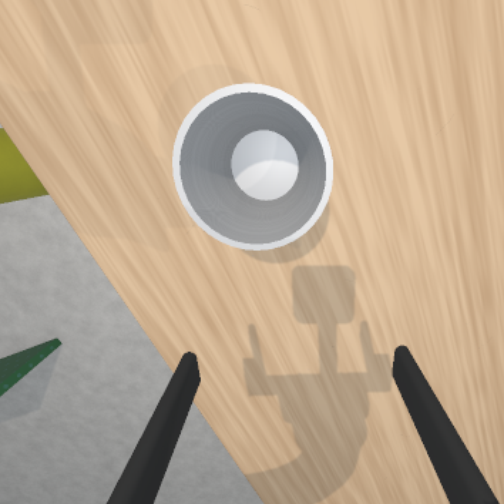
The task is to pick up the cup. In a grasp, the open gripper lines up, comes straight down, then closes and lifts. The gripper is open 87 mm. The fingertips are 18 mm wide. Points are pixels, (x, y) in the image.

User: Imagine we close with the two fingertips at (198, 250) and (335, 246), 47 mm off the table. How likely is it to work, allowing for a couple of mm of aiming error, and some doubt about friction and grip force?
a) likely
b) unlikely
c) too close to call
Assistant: b
